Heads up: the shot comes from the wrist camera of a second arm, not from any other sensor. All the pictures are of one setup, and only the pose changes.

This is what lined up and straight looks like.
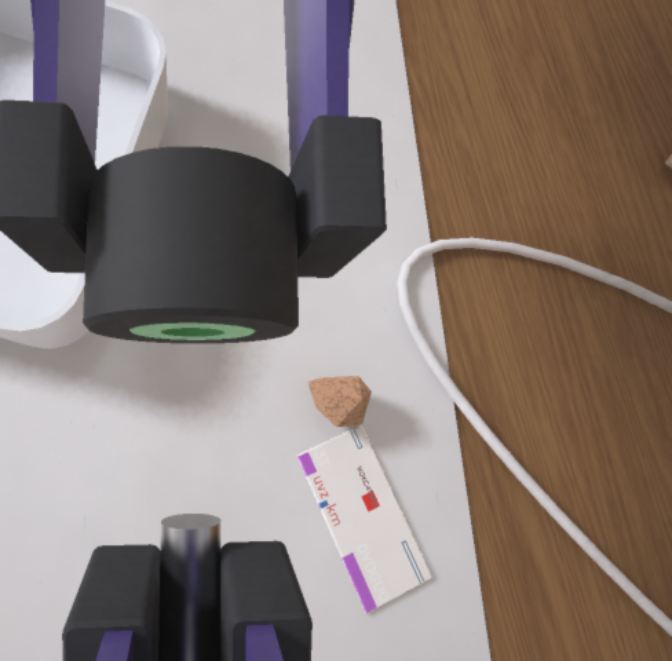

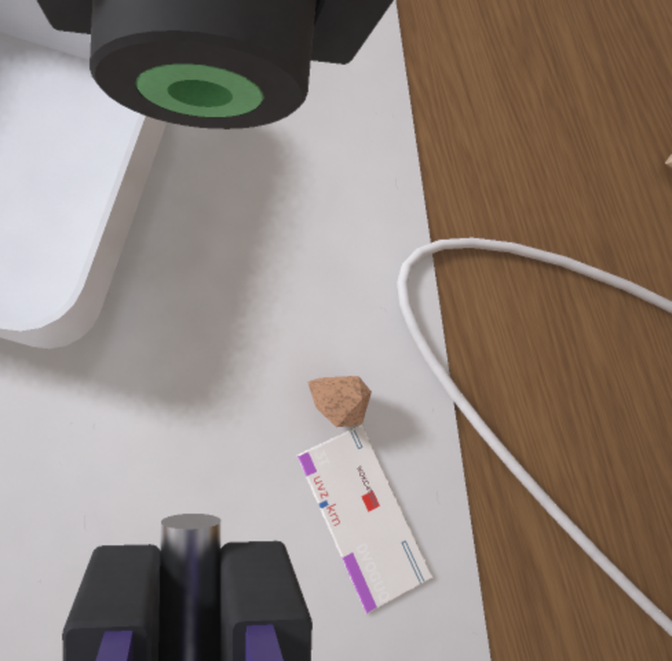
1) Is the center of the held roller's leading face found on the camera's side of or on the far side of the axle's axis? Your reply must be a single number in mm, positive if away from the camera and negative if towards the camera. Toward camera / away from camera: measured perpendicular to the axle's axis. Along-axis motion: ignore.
-6
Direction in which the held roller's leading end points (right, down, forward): [-0.08, 0.99, 0.09]

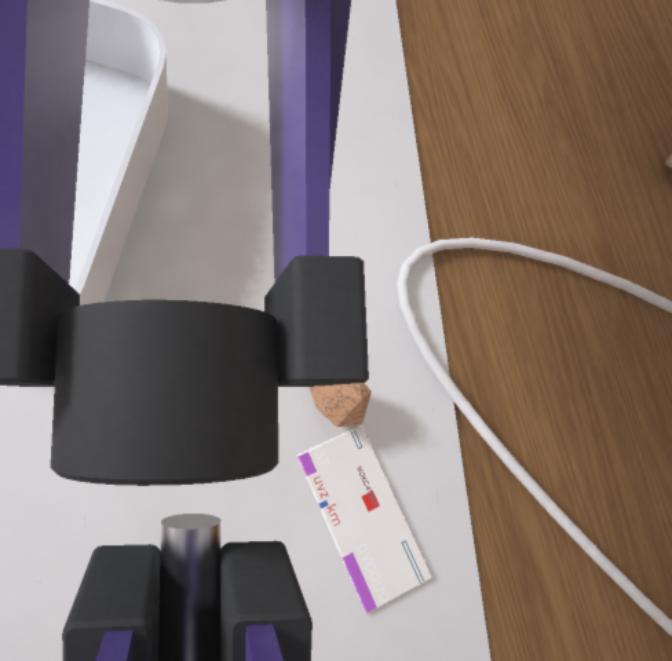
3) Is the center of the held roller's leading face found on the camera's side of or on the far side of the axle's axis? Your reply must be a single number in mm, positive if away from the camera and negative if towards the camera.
0
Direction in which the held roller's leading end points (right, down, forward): [0.00, 0.99, -0.15]
